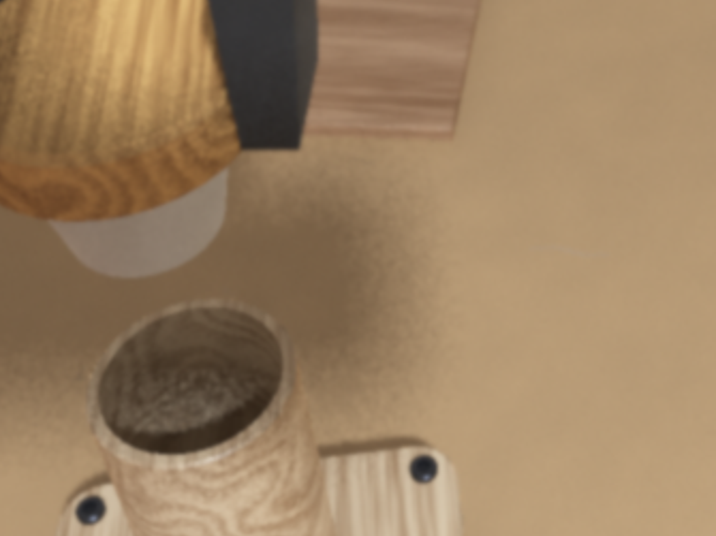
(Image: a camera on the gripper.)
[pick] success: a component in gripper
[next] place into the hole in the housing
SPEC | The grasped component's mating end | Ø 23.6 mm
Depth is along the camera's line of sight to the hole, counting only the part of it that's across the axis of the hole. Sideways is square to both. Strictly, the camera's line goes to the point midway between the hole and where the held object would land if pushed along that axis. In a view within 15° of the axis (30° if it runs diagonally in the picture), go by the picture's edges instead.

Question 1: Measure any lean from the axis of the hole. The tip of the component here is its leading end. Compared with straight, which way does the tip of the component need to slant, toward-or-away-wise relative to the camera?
Toward the camera

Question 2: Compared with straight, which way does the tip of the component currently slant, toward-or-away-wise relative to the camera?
Away from the camera

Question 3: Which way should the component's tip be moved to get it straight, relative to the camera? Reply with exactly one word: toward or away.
toward

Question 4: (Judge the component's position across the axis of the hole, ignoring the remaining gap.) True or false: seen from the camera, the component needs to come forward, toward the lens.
True

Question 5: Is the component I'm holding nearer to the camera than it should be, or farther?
It's farther than it should be.

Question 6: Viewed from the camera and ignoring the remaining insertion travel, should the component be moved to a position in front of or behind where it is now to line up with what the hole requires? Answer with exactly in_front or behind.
in_front
